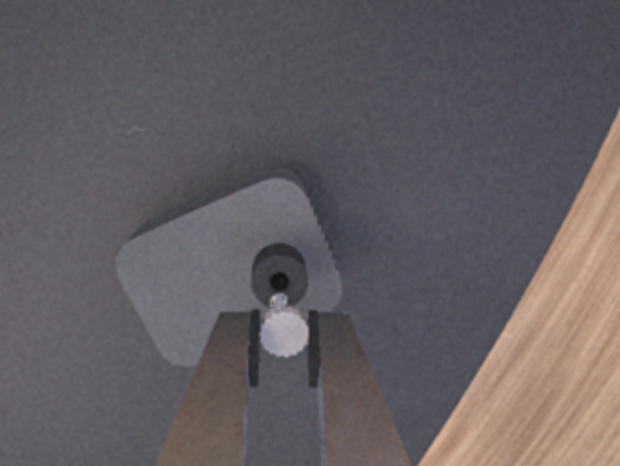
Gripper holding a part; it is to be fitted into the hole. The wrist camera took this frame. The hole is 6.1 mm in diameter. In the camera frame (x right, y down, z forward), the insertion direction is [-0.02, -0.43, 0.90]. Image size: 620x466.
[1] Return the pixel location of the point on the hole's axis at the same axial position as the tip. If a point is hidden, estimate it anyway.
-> (280, 305)

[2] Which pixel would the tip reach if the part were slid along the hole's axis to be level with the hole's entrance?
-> (278, 279)

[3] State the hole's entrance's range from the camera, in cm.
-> 17.5 cm

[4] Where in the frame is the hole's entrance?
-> (279, 282)

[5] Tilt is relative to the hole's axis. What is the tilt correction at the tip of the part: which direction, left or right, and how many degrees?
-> Right, 2.9°

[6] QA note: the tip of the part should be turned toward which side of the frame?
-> Right

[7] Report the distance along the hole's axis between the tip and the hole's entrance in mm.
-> 18.3 mm

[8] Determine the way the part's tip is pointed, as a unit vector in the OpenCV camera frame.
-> [-0.07, -0.43, 0.90]

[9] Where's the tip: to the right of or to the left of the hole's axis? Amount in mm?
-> left, 0.4 mm

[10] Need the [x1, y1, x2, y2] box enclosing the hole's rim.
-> [269, 273, 289, 292]

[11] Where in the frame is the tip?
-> (279, 301)

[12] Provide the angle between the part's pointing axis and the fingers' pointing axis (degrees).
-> 18.7°

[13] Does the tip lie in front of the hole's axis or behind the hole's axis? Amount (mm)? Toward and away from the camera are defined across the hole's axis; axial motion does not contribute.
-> in front, 1.2 mm

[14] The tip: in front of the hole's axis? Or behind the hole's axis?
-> in front

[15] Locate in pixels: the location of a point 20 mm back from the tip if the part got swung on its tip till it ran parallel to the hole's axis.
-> (279, 333)
